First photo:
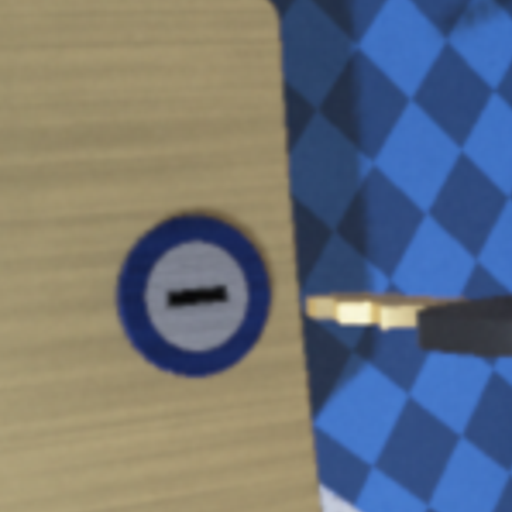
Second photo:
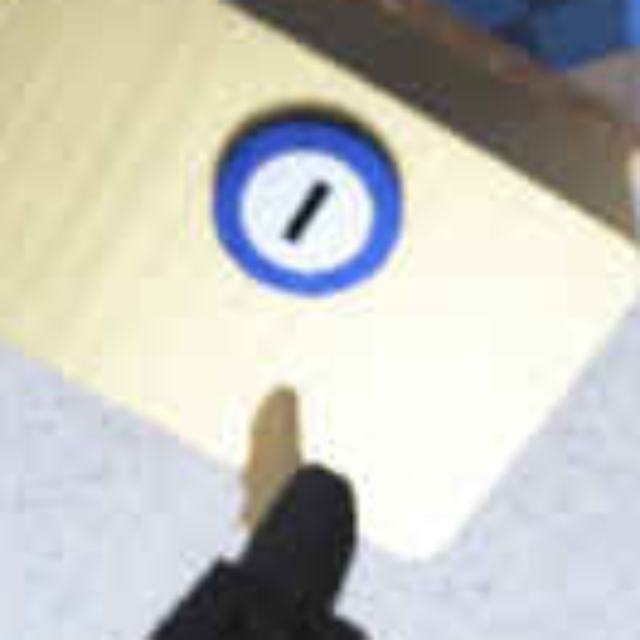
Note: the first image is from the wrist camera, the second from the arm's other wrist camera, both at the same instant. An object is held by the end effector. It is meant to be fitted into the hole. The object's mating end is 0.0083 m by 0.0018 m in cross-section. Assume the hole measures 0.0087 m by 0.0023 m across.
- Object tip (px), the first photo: (317, 304)
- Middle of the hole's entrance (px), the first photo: (197, 296)
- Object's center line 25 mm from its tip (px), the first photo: (473, 316)
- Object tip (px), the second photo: (266, 410)
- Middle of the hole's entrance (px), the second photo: (306, 212)
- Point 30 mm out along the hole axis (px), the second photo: (278, 344)
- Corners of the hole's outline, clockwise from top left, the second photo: (317, 176), (335, 186), (295, 247), (278, 237)
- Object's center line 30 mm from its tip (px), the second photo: (272, 569)
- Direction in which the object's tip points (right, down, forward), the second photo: [0.01, -0.43, 0.90]
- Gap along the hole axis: 42.1 mm
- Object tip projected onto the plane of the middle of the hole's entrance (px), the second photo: (307, 212)
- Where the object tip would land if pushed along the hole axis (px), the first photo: (197, 297)
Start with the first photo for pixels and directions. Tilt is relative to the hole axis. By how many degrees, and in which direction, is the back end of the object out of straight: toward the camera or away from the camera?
10.6°, away from the camera
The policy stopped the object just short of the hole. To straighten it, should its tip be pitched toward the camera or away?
Its tip should be pitched away from the camera.
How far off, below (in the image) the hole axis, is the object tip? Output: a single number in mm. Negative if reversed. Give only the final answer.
0.1
